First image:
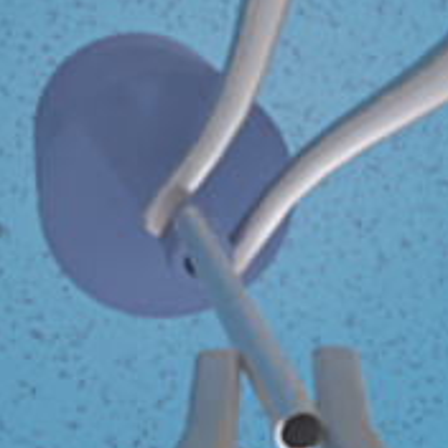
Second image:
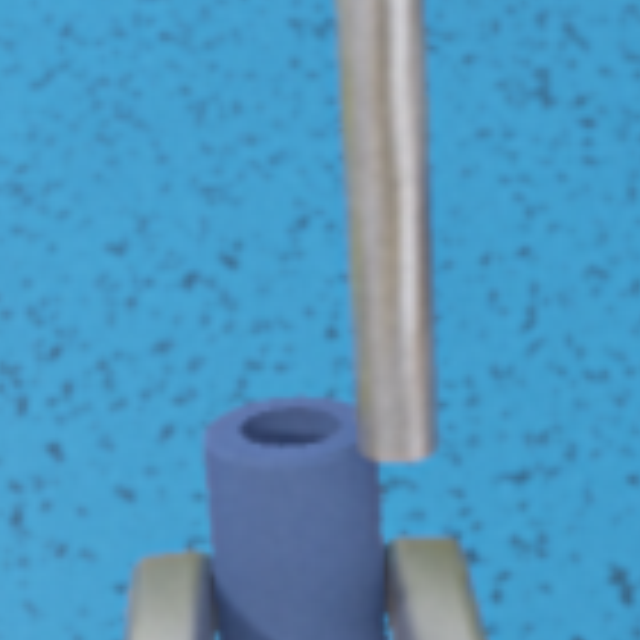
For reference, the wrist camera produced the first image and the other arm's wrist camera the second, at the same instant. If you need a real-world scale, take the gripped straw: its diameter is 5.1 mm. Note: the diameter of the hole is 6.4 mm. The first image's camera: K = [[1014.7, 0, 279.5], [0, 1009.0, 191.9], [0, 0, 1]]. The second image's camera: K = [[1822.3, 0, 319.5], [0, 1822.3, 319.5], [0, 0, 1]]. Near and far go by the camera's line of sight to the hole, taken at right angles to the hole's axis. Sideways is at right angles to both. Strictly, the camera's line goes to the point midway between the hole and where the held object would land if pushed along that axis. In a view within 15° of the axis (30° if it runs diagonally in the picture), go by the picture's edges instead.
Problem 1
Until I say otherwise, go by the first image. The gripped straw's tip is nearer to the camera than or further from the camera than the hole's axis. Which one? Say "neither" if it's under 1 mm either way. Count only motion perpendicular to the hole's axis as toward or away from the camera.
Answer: Nearer

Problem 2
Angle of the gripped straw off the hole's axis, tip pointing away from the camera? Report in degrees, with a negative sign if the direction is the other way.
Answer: 0

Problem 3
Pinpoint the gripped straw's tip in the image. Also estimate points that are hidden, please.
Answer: [188, 221]

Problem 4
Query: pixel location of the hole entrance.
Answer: [202, 261]

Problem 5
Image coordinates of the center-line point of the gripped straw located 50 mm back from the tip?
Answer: [253, 343]

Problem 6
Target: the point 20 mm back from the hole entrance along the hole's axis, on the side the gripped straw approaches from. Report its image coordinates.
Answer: [225, 305]

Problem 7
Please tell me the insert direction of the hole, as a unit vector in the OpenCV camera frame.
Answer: [-0.24, -0.27, 0.93]

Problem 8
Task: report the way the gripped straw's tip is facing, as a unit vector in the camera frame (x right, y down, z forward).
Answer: [-0.24, -0.27, 0.93]

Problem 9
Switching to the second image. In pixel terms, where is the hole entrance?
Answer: [289, 426]

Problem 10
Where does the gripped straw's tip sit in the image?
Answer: [398, 445]

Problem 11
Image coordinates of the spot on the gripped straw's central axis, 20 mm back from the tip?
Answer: [384, 120]

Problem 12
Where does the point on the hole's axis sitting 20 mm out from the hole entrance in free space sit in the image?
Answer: [270, 112]

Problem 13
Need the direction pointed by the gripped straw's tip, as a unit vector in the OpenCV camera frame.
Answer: [0.05, 0.94, 0.33]

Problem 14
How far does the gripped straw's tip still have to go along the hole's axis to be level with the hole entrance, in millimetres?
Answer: 0 mm

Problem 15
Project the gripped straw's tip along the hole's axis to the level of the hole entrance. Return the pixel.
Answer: [398, 447]

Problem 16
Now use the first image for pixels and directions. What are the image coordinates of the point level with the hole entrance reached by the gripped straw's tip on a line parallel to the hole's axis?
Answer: [187, 220]
